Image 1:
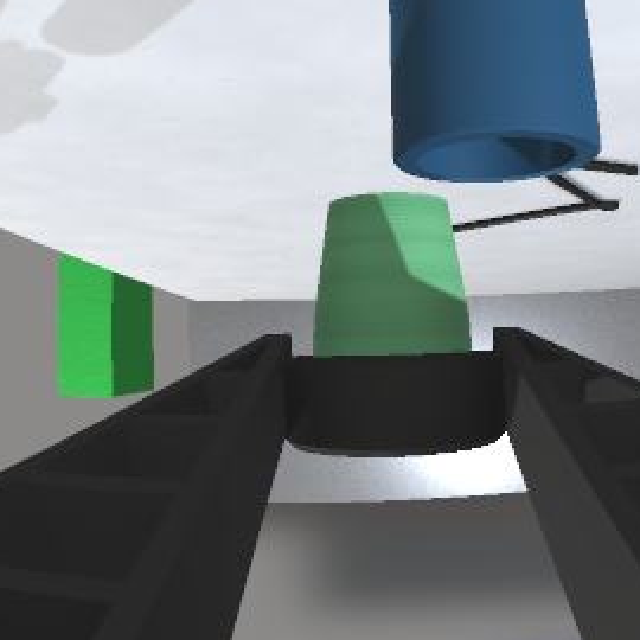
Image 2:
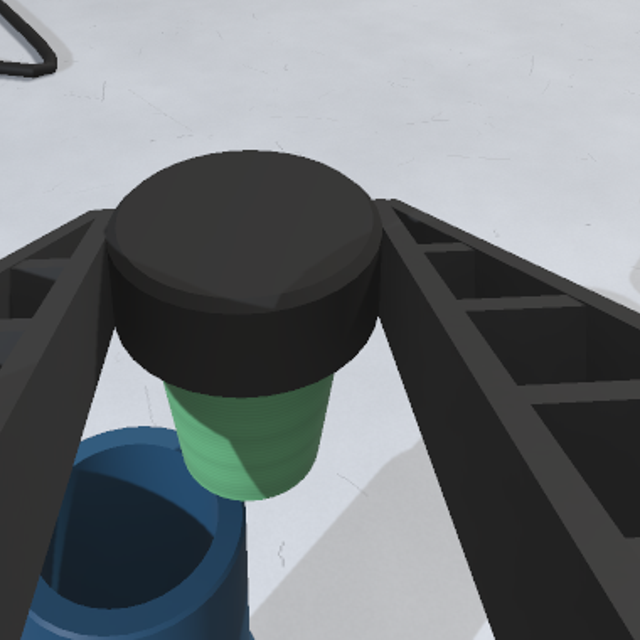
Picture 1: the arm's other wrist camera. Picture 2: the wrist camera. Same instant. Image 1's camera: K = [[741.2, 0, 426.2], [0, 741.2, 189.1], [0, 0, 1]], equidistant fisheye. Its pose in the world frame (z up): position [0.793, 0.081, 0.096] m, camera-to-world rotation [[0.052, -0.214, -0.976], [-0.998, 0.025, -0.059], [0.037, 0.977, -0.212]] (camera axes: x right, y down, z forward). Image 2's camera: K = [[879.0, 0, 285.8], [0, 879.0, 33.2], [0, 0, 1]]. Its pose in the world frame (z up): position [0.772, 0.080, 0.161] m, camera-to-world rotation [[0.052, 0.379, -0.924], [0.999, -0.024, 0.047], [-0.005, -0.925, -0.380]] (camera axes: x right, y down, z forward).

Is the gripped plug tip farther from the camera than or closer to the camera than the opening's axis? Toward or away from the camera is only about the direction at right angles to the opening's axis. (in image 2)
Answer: Farther
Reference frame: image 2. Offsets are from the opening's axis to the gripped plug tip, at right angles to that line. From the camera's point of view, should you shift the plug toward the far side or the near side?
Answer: The near side
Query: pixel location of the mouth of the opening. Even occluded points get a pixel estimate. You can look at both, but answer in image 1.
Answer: (497, 160)
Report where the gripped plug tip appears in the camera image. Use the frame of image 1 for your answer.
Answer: (388, 204)
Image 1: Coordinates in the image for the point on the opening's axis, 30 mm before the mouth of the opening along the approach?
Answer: (509, 392)
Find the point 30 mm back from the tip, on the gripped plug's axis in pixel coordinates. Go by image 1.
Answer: (395, 427)
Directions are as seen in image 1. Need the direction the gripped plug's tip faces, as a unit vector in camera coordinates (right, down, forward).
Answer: [-0.04, -0.98, 0.21]
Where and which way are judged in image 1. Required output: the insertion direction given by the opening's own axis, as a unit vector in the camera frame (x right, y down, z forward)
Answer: [-0.04, -0.98, 0.21]
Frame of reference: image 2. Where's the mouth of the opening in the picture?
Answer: (126, 518)
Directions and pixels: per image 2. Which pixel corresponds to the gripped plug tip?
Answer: (250, 442)
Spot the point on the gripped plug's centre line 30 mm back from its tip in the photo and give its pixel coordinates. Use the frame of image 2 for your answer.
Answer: (245, 230)
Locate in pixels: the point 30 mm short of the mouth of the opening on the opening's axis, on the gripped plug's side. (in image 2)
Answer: (104, 305)
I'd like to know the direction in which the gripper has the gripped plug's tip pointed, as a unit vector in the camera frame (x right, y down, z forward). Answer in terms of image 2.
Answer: [0.00, 0.93, 0.38]
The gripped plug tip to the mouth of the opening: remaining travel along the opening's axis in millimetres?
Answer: 4 mm
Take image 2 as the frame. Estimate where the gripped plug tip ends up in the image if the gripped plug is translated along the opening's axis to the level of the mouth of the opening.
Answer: (251, 469)
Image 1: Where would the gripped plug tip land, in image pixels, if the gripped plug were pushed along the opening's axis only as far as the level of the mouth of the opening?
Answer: (387, 173)
